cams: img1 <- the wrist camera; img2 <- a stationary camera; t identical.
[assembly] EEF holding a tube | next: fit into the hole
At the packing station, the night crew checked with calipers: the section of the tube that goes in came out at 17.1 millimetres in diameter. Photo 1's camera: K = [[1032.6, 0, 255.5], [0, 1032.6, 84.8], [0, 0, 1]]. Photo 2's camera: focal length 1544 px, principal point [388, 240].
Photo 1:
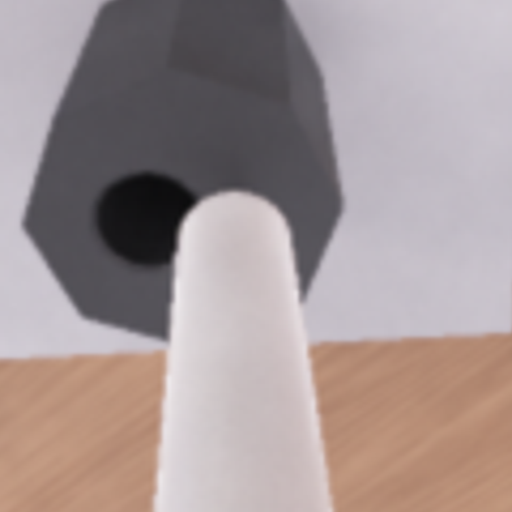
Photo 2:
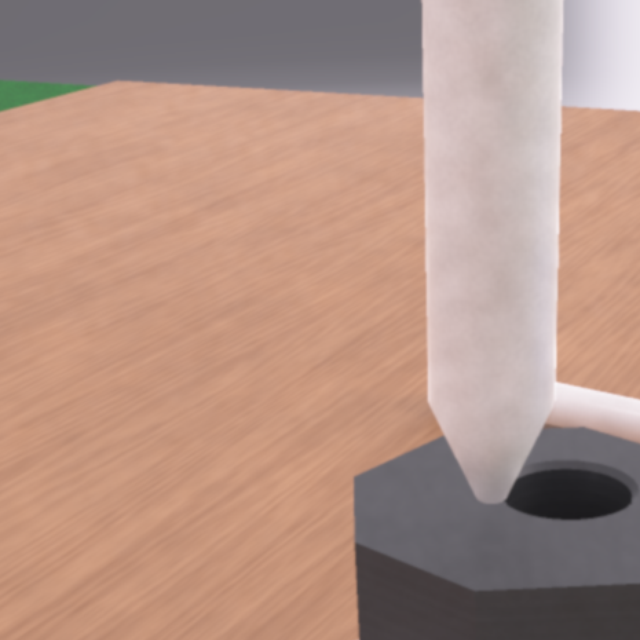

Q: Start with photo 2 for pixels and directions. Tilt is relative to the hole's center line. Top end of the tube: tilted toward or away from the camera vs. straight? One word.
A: toward
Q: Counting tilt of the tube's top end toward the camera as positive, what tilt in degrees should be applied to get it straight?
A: -7°
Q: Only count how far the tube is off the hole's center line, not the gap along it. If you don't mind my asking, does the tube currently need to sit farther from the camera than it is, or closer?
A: farther
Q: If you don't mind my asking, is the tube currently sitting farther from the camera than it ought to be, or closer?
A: closer
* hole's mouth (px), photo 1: [149, 223]
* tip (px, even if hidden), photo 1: [233, 205]
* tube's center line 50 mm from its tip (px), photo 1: [238, 363]
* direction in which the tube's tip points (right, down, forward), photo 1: [-0.03, -0.28, 0.96]
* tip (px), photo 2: [491, 495]
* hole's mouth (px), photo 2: [567, 488]
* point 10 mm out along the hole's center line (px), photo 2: [566, 425]
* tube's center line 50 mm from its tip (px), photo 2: [492, 156]
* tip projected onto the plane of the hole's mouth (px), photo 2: [491, 524]
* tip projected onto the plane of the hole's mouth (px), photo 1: [233, 192]
